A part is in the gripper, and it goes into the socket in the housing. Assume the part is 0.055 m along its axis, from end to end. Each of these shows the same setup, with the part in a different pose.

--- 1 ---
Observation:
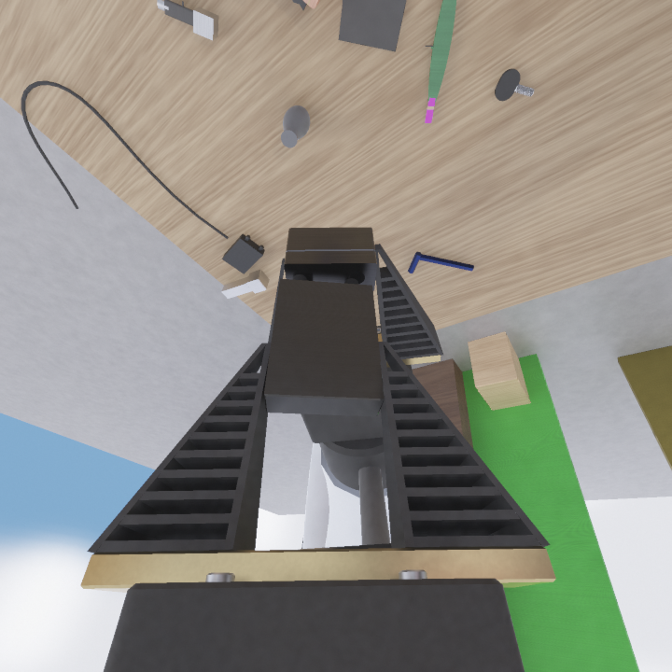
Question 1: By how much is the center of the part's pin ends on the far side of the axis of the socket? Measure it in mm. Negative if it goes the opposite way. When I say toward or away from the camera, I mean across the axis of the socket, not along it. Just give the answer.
1.1
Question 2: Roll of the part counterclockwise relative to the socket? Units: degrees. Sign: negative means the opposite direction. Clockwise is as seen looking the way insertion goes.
-6
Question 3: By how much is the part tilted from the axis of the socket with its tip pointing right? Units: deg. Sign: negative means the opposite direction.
0
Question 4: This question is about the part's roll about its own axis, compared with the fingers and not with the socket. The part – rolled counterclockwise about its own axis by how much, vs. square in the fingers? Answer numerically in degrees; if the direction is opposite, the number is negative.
-6
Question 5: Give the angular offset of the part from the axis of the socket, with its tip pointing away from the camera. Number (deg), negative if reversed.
0
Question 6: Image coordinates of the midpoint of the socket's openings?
(330, 278)
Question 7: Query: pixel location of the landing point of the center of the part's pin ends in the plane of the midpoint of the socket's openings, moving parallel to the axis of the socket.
(325, 280)
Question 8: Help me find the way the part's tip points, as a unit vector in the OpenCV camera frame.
[-0.01, -0.78, 0.63]

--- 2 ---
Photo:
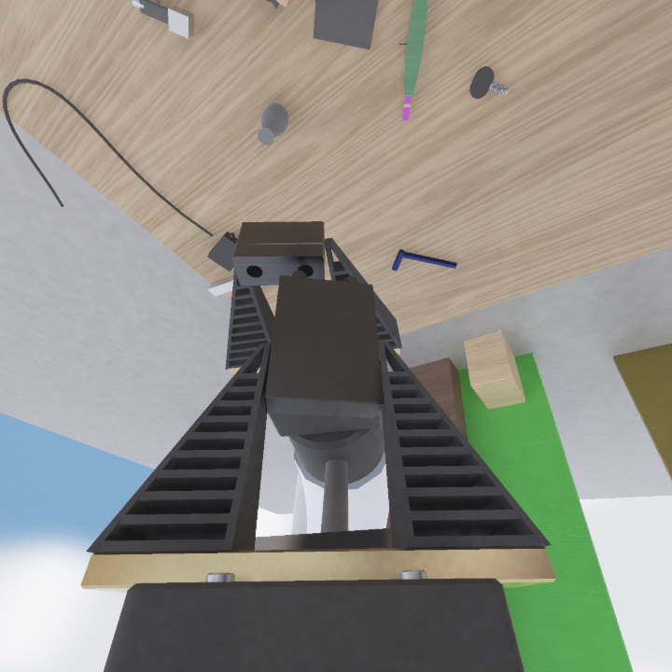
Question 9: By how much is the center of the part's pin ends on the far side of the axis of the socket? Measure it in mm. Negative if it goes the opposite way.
-3.2
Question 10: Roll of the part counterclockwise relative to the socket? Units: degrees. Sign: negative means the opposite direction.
-9
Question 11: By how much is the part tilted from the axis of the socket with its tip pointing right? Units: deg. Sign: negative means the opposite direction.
0
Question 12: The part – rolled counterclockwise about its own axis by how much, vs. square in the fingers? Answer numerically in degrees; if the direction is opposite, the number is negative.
-9
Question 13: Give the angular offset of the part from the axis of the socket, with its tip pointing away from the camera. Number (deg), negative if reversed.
-3
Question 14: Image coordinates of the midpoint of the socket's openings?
(280, 271)
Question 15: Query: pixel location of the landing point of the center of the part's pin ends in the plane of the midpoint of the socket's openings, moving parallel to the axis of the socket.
(325, 269)
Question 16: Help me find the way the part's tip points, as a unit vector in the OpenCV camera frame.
[-0.01, -0.81, 0.58]

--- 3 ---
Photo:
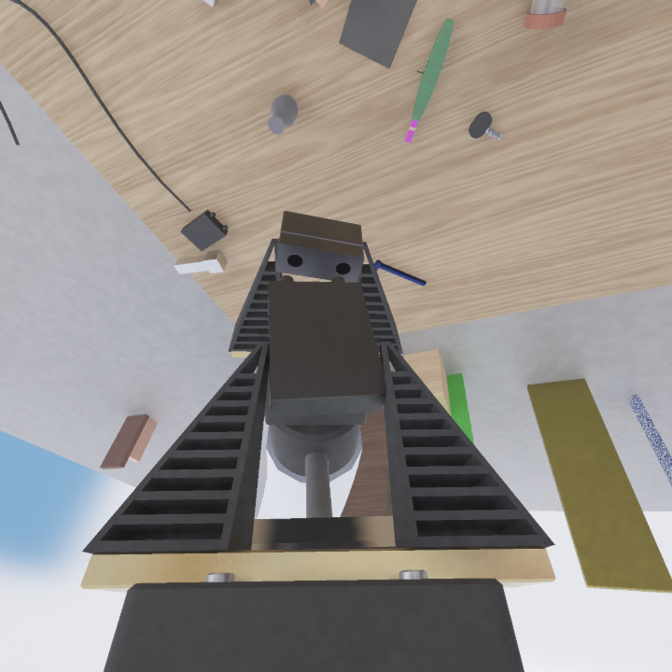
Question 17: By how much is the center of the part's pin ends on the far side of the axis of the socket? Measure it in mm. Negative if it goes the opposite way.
-1.4
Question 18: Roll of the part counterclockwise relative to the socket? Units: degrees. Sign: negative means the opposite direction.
4
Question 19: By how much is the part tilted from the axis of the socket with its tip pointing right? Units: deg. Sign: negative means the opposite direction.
-7
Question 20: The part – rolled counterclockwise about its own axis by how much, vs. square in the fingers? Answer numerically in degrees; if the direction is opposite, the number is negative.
-9
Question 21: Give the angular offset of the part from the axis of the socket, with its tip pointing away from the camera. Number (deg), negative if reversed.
-1
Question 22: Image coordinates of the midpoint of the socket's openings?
(319, 264)
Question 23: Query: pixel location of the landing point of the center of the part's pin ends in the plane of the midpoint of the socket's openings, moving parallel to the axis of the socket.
(313, 262)
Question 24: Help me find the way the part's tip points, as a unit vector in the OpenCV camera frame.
[-0.14, -0.78, 0.61]

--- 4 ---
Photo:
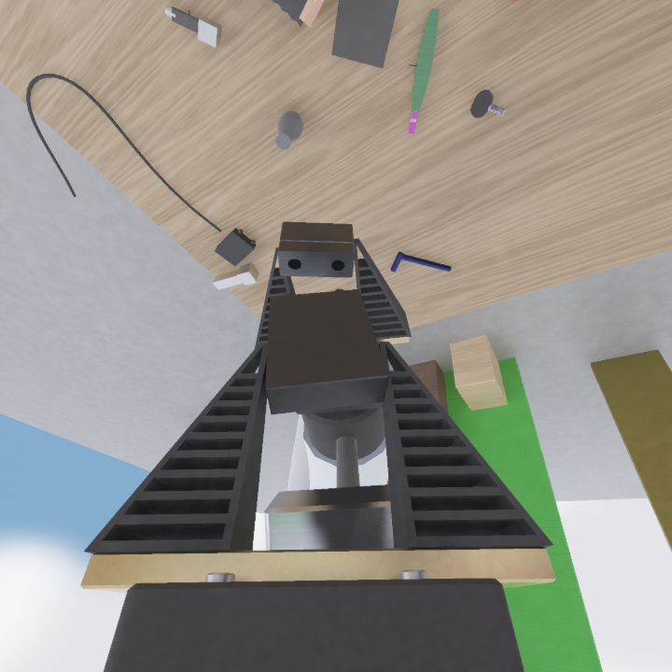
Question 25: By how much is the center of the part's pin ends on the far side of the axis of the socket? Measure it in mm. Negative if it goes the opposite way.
-6.0
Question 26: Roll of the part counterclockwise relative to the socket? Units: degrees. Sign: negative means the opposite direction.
3
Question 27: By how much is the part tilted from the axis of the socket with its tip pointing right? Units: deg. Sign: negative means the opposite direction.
-6
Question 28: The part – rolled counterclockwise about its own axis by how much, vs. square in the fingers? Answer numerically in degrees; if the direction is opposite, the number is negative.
1
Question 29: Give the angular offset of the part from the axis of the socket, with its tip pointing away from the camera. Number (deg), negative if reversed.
14
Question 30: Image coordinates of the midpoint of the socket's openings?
(316, 264)
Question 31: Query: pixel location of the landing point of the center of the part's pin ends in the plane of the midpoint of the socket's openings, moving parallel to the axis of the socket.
(316, 254)
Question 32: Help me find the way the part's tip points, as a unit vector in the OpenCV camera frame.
[-0.13, -0.61, 0.78]
